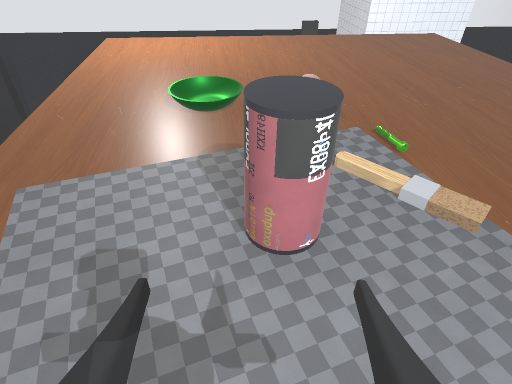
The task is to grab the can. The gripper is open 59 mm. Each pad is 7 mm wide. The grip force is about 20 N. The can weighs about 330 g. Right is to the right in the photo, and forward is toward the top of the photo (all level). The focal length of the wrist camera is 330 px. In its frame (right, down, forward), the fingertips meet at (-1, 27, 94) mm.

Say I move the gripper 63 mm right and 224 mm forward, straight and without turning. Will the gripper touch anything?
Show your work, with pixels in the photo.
Path of the gripper's tip: (252, 285) to (330, 62)
Height above the table: 122 mm to 122 mm
After 133 mm, a finger hits the can at (265, 107).
Answer: Yes.
